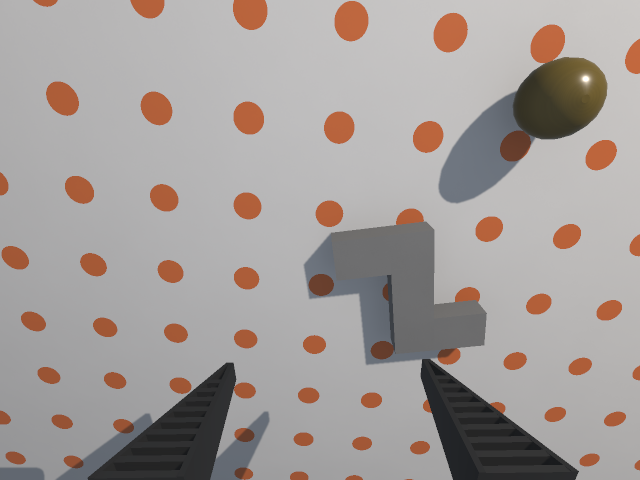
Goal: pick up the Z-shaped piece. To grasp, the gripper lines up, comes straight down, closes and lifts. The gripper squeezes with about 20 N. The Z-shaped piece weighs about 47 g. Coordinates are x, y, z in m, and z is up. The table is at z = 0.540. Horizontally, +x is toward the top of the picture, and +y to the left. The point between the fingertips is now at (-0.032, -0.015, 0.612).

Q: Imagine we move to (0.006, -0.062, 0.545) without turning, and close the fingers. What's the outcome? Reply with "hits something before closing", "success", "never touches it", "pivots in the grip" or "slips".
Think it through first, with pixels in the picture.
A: Open fingertips: (338, 232) and (476, 228)
Their height above the table: 0.005 m
Way in: a finger hits the Z-shaped piece at (339, 246).
Answer: hits something before closing

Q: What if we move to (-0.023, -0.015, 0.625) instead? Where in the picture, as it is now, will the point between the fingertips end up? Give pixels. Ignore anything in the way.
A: (328, 374)

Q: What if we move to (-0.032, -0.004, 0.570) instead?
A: (306, 311)

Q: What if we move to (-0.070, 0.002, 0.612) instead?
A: (291, 432)

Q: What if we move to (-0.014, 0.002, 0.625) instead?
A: (282, 356)

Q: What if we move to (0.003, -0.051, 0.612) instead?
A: (422, 297)

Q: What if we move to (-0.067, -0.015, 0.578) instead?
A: (326, 371)

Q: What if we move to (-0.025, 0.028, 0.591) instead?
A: (235, 324)

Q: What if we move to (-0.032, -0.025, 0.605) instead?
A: (349, 358)
